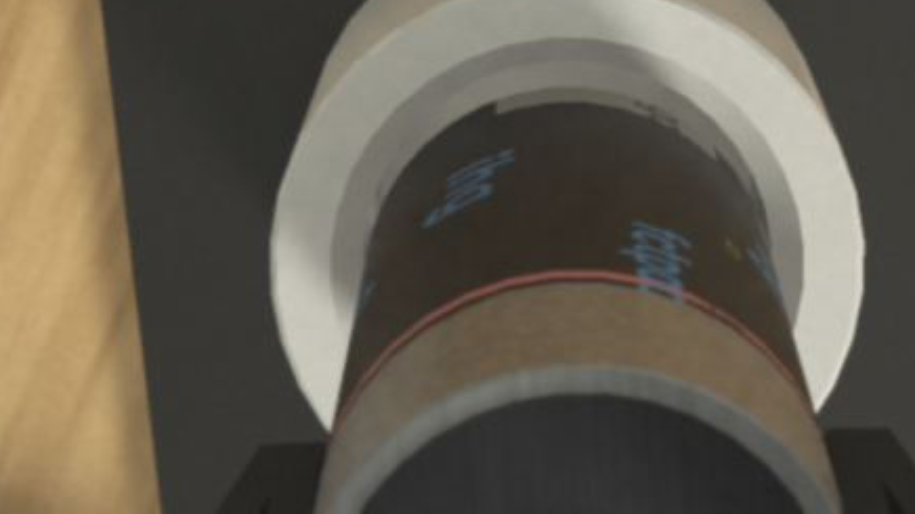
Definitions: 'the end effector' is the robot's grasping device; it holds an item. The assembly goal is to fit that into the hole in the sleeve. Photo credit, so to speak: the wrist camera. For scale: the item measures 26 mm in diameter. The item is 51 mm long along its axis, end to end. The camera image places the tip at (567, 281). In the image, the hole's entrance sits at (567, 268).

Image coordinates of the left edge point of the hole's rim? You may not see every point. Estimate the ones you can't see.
(361, 272)
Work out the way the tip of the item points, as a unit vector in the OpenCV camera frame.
[-0.03, -0.18, 0.98]
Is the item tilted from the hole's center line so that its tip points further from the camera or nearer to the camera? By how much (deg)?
nearer, 0.1 degrees
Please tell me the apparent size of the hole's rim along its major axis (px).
412 px
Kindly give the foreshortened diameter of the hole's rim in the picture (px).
392 px
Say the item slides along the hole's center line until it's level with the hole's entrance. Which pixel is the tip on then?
(567, 273)
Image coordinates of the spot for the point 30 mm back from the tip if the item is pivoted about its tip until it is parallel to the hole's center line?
(570, 464)
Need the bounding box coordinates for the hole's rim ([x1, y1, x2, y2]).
[361, 68, 772, 463]
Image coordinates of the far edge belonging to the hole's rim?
(571, 463)
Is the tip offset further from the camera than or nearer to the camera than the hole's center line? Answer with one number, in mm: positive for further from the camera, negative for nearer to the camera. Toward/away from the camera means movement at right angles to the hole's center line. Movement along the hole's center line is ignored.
0
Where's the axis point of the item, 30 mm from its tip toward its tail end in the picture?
(574, 465)
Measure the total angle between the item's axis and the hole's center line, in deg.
0.4 degrees
